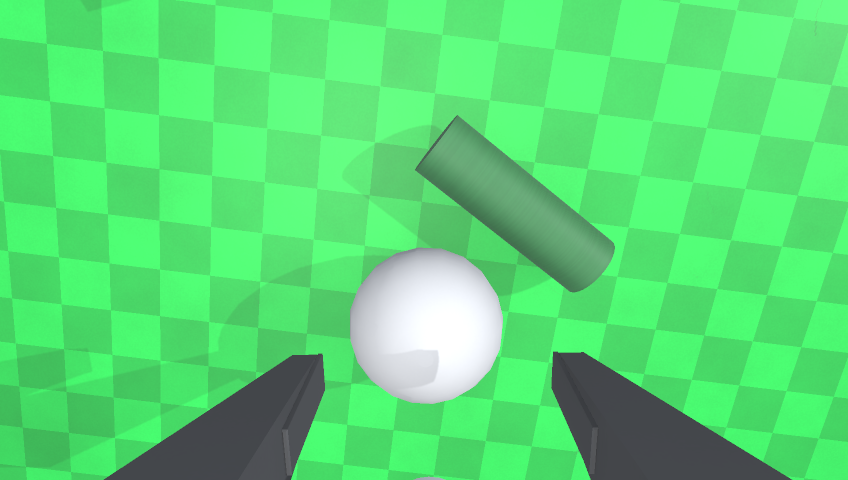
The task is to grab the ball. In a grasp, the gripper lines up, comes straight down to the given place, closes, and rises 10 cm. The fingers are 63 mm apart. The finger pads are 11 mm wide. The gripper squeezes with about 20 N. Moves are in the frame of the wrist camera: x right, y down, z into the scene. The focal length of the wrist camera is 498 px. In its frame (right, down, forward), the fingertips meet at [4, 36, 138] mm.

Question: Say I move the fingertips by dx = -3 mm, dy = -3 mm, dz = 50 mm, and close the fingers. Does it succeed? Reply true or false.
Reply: true

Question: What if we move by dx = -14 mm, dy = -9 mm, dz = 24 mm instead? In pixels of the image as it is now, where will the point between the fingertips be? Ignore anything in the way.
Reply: [391, 322]

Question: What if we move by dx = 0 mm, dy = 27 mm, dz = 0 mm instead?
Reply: [437, 468]

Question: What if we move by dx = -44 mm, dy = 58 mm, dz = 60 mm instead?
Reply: [323, 477]

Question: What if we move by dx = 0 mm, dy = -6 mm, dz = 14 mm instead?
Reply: [436, 337]
